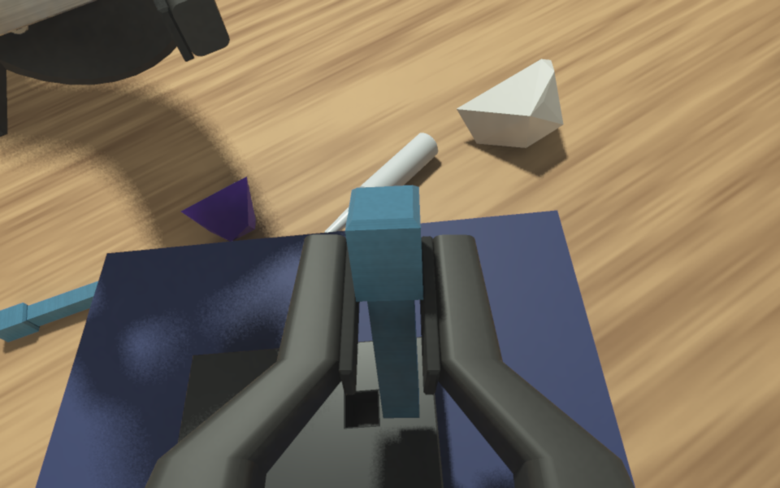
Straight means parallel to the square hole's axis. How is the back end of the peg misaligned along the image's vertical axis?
Tilted up
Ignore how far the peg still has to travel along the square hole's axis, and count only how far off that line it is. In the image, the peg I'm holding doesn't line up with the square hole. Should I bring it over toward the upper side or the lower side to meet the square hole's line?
upper
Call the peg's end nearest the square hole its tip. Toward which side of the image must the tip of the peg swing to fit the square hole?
Right
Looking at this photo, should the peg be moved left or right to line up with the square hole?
It should be moved left.
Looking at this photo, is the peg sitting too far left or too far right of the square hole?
It's sitting too far right.
